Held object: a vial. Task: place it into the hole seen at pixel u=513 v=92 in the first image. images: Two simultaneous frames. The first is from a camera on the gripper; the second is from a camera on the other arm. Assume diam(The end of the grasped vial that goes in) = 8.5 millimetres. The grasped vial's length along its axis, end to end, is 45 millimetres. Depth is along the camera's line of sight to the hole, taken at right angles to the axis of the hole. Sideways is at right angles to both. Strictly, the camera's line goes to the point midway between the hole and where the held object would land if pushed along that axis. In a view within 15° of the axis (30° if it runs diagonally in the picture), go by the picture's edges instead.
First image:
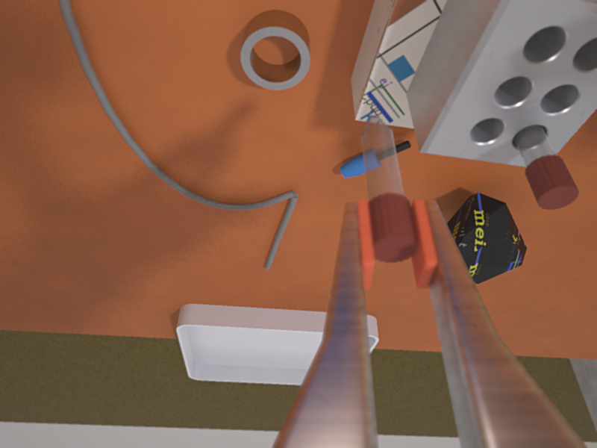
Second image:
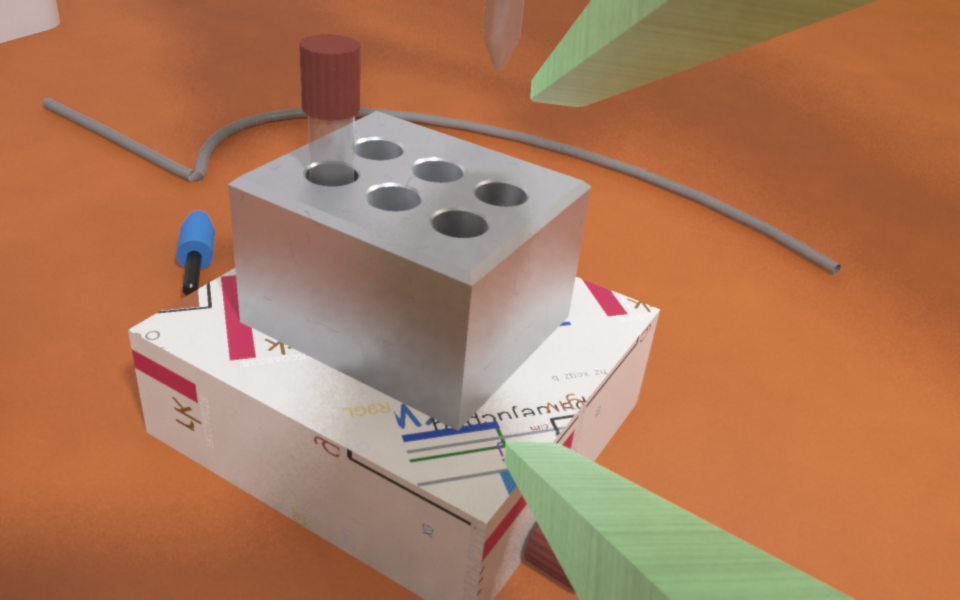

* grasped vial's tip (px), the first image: (374, 118)
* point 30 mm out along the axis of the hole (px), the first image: (548, 167)
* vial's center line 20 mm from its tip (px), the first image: (381, 168)
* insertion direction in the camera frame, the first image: [0.01, -0.80, 0.61]
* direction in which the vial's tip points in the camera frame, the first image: [0.01, -0.80, 0.60]
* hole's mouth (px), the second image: (437, 169)
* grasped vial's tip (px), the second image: (498, 69)
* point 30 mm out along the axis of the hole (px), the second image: (447, 19)
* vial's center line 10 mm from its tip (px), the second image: (502, 26)
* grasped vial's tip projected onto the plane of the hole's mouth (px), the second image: (495, 100)
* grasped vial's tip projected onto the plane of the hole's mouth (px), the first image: (371, 101)
